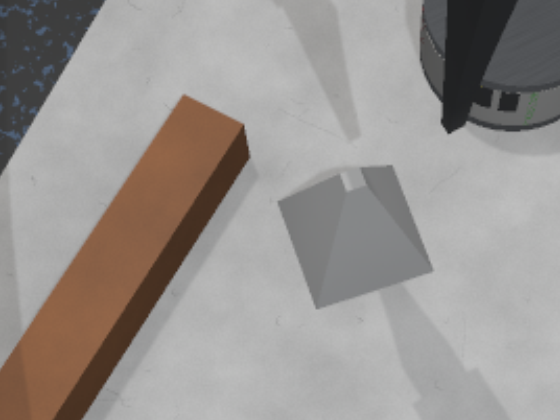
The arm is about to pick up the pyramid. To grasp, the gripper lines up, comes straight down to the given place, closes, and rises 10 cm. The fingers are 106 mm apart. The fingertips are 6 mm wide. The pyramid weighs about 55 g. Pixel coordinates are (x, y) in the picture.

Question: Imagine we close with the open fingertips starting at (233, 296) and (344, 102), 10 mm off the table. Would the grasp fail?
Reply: Yes.
